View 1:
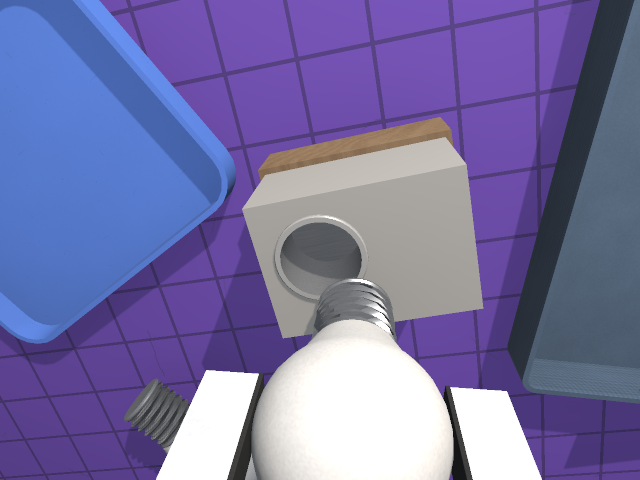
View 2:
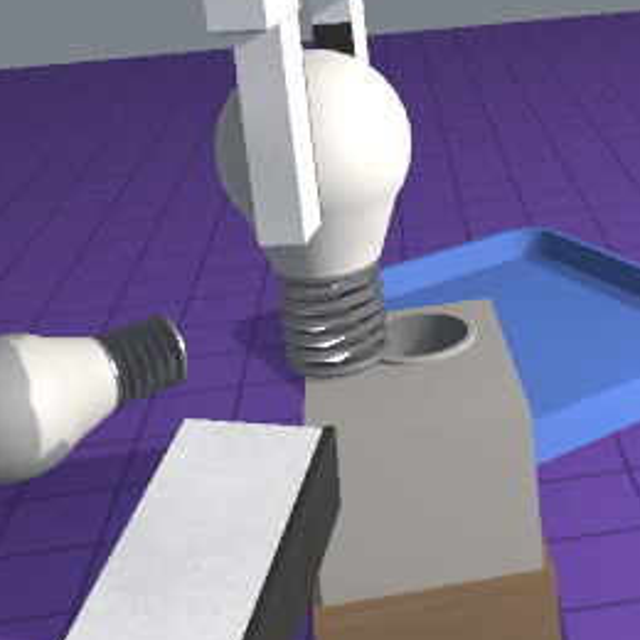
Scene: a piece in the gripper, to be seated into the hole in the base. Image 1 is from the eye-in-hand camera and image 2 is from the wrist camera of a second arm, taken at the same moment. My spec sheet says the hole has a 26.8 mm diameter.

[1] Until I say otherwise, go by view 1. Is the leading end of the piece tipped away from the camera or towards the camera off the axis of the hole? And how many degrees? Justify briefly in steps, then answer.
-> If it were straight, the piece would be seen about 32° from end-on
It's seen about 32° from end-on
Its back end leans 32 - 32 = 0°
=> 0°

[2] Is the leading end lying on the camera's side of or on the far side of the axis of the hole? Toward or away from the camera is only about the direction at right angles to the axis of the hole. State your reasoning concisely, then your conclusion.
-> View 1: leading end at [354, 309], hole at [320, 260]
View 2: leading end at [338, 356], hole at [416, 334]
Let g be the gap along the axis, d the offset away from view 1's camera, and s the offset to the right in view 1
s ≈ 12.9 mm
In view 1 it looks 14.2 mm out along the axis: 0.45 g + 0.89 d - 0.08 s = 14.2
In view 2 it looks -3.0 mm out along the axis: 0.92 g + 0.1 d - 0.38 s = -3.0
Solving: g = 0.2 mm, d = 17.0 mm
=> Far side
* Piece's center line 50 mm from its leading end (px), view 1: [351, 419]
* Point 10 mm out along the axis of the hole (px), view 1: [318, 274]
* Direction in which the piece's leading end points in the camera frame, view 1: [0.08, -0.41, 0.91]
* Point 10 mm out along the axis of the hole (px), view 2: [413, 298]
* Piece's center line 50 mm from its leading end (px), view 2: [316, 164]
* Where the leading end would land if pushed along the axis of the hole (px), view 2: [338, 356]
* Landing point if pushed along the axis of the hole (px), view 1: [354, 308]
